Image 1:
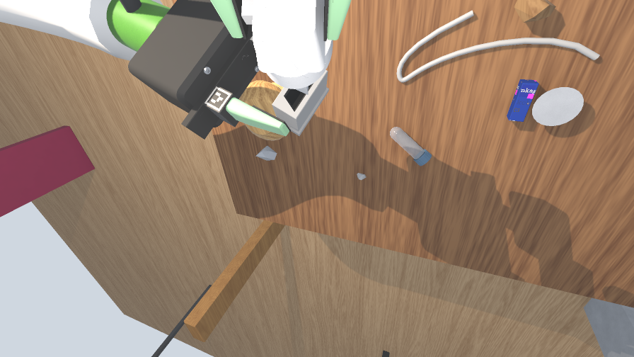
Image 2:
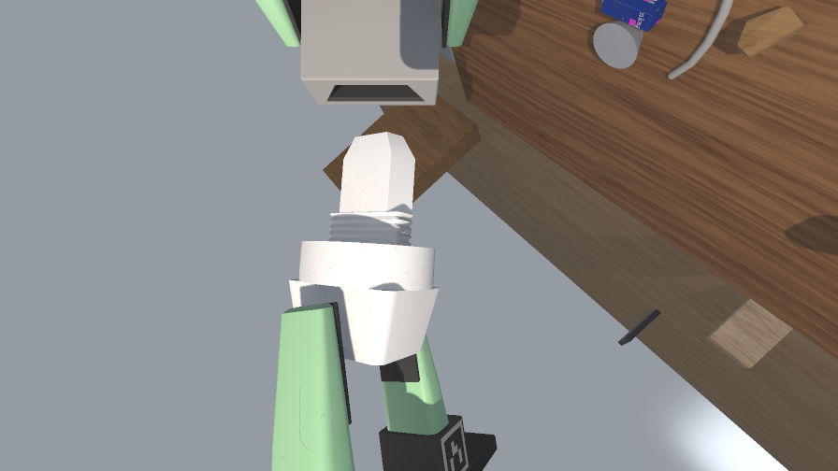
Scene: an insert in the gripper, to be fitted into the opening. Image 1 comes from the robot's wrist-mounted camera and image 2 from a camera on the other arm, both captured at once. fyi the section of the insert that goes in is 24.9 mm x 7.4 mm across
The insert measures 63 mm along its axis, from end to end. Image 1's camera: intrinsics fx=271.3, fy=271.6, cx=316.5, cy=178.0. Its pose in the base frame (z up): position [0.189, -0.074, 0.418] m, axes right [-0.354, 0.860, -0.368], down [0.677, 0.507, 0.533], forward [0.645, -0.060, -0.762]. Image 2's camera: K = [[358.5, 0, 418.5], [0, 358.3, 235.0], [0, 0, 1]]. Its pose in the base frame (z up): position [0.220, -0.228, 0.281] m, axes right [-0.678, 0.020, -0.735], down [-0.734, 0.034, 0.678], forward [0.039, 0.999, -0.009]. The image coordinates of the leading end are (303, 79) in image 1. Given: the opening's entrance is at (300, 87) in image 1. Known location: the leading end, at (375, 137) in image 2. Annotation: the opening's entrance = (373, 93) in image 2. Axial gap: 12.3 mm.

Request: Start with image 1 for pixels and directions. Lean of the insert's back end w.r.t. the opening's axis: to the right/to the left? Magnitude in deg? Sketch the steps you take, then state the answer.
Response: Leading end at (303, 79)
50 mm back along its center line: (290, 21)
If it were straight, that would be at (298, 17)
The difference has a component of 8.5 px to the left
At about 2.48 px/mm, that's 8.5 / 2.48 = 3.4 mm
Its back end leans asin(3.4 / 50) = 4° that way, so its leading end points to the right
=> 4° left
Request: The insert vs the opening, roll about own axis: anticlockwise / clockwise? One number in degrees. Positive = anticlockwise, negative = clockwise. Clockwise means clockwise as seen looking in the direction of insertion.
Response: 31
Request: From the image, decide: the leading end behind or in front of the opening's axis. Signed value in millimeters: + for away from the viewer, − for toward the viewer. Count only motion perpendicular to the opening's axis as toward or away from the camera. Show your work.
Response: Image 1: leading end at (303, 79), opening at (300, 87)
Image 2: leading end at (375, 137), opening at (373, 93)
Let g be the gap along the axis, d the offset away from image 1's camera, and s the offset to the right in image 1
s ≈ 2.4 mm
In image 1 it looks 4.1 mm out along the axis: 0.45 g + 0.89 d - 0.01 s = 4.1
In image 2 it looks 12.3 mm out along the axis: 0.92 g - 0.28 d + 0.28 s = 12.3
Solving: g = 12.2 mm, d = -1.5 mm
=> -1.5
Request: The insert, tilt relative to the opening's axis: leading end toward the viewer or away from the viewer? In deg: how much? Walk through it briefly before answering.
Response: Leading end at (303, 79)
50 mm back along its center line: (290, 21)
If it were straight, that would be at (298, 17)
The difference has a component of 2.6 px toward the viewer
At about 2.26 px/mm, that's 2.6 / 2.26 = 1.2 mm
Its back end leans asin(1.2 / 50) = 1° that way, so its leading end points away from the viewer
=> 1° away
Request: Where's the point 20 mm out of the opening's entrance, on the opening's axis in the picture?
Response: (298, 70)
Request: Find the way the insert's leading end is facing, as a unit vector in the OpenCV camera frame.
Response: [0.06, 0.11, 0.99]
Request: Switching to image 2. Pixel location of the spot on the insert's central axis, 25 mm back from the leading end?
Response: (369, 218)
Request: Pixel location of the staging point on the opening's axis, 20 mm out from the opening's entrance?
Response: (373, 160)
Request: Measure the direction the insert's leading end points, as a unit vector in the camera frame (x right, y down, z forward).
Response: [0.06, -1.00, 0.08]
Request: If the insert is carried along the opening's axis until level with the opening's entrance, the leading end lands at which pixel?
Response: (375, 97)
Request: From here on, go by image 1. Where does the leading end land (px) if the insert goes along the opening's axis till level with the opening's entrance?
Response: (304, 89)
